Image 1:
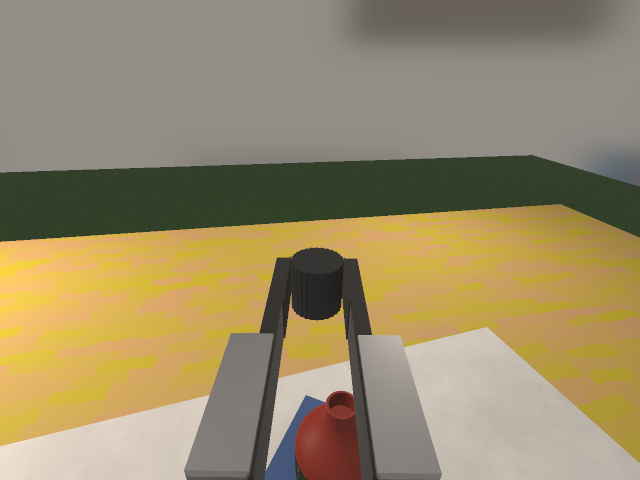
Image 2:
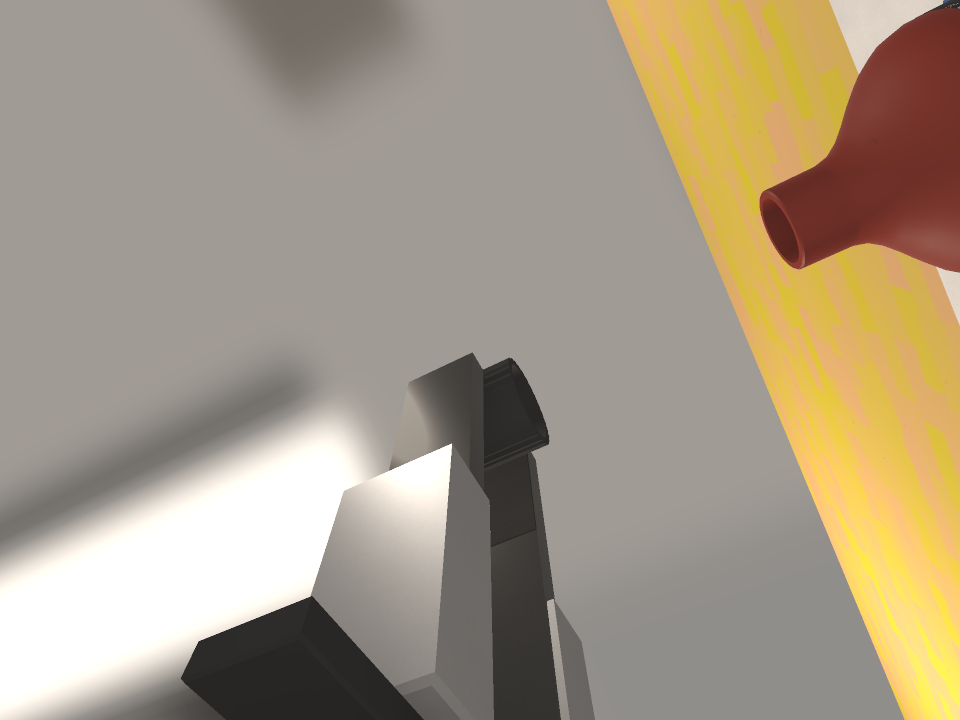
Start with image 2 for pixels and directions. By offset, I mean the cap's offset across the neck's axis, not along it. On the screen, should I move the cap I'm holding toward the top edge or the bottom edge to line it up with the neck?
top

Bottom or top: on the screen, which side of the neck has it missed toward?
bottom

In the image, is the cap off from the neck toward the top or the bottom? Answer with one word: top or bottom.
bottom

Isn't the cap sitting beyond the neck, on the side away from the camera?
Yes

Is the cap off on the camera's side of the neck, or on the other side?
the other side

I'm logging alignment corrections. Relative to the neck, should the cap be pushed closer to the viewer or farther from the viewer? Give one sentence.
It should be pushed closer to the viewer.
